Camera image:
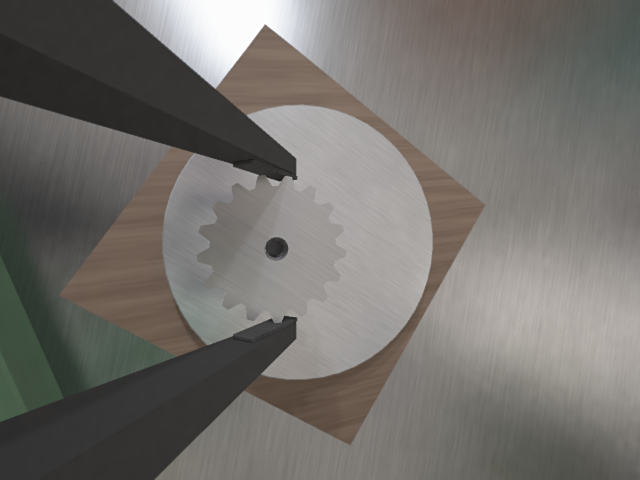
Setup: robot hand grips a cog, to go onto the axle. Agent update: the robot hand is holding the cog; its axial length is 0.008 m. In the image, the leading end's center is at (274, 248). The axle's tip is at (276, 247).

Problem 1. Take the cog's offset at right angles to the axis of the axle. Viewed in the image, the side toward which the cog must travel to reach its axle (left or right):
Right
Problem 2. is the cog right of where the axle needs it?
no
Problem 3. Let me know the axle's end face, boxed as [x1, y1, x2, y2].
[268, 240, 283, 255]
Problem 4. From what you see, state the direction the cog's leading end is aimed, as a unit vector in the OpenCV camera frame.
[-0.26, 0.00, 0.96]
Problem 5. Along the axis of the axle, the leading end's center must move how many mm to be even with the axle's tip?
Hard to tell when looking along the axis: probably 0 to 12 mm. A side view would help.
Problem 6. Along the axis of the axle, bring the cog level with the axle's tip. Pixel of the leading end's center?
(272, 247)
